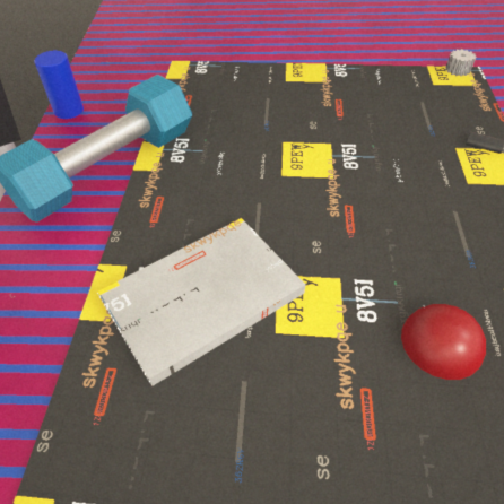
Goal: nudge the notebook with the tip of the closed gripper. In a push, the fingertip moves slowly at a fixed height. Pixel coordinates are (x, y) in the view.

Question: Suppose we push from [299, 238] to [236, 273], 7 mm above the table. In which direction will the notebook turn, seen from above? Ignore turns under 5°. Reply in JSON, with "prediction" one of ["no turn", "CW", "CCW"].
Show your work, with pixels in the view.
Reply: In the view, it goes mostly left.
The center of mass is at [201, 292].
The push's line passes through the center of mass.
Pushing left, through the center of mass, slides it with almost no turn.
Answer: {"prediction": "no turn"}
